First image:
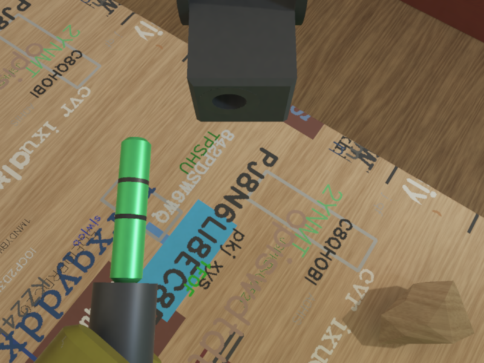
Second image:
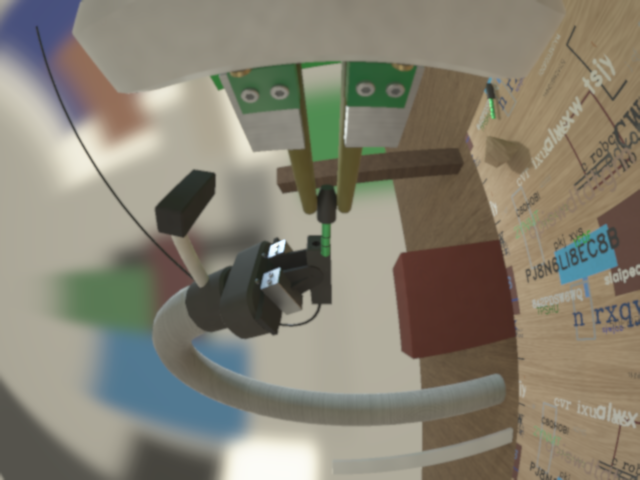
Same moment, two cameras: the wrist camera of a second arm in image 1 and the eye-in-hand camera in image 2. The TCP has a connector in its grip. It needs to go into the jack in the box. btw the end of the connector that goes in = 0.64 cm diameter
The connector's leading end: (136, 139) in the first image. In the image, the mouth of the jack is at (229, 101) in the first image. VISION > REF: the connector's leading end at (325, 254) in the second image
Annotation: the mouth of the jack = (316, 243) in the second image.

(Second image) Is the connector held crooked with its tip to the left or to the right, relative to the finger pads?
left

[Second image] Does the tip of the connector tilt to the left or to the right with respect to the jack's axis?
left

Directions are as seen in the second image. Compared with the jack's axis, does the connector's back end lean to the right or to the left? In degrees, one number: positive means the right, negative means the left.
2.8

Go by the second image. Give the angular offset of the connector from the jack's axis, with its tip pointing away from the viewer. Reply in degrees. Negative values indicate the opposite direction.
1.2

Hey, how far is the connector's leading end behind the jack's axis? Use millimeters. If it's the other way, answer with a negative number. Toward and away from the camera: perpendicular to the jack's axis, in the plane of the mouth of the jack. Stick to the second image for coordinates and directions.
-20.3

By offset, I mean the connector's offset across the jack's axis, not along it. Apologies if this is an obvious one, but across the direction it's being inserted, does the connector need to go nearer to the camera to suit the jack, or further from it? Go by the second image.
further
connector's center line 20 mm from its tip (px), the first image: (129, 232)
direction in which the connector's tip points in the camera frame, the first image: [0.02, -0.97, 0.23]
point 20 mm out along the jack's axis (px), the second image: (314, 222)
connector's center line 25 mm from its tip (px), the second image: (326, 225)
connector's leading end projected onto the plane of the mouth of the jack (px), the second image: (325, 260)
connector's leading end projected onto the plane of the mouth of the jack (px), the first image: (138, 116)
